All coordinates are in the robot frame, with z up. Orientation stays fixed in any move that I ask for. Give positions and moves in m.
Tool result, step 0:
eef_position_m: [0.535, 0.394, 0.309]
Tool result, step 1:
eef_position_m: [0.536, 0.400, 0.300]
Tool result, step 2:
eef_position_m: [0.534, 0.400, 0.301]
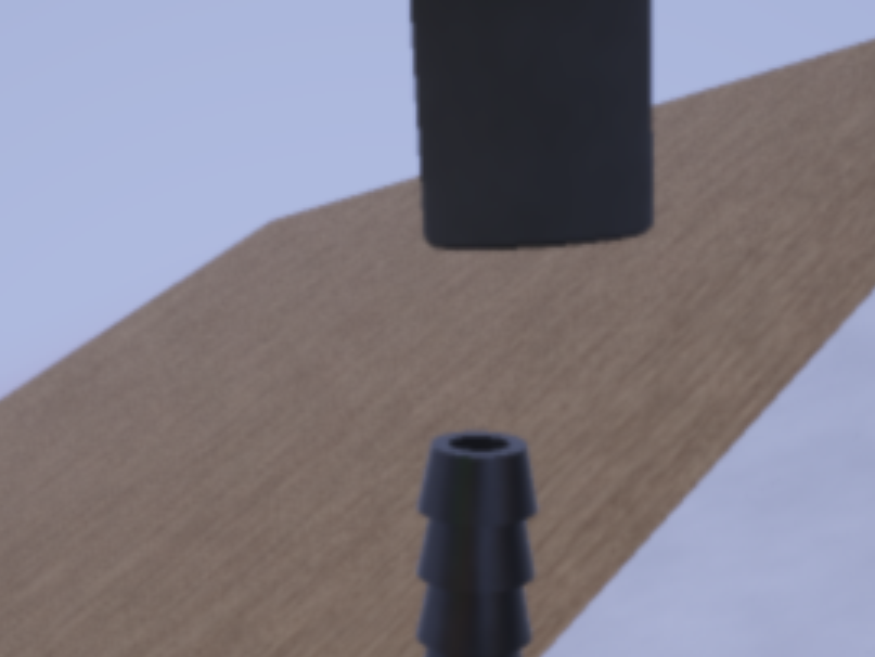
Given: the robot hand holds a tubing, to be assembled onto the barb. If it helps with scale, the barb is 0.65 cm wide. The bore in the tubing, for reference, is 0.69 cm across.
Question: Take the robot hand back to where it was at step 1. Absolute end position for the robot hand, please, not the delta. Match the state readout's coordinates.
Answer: [0.536, 0.400, 0.300]

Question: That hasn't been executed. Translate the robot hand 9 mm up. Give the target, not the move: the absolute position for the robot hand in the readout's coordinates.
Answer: [0.534, 0.400, 0.310]
